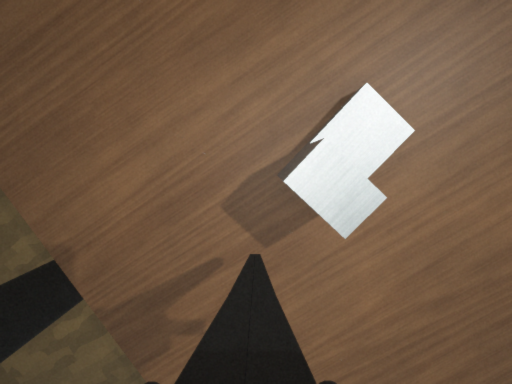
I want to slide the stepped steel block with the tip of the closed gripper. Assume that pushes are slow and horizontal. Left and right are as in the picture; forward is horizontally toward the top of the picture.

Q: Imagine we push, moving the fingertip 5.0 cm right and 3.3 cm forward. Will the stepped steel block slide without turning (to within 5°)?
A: No
